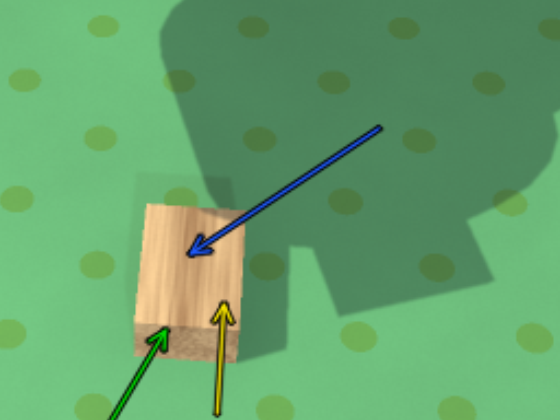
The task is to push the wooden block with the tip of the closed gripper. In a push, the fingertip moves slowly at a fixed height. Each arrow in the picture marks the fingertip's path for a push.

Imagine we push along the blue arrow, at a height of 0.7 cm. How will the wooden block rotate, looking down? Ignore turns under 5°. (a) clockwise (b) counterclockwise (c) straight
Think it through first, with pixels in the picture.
The push goes from (379, 128) to (191, 253).
In the picture, it goes mostly left.
The center of mass is at (190, 282).
The push's line passes above the center of mass.
Pushing left, above the center of mass, turns it counterclockwise.
Answer: b
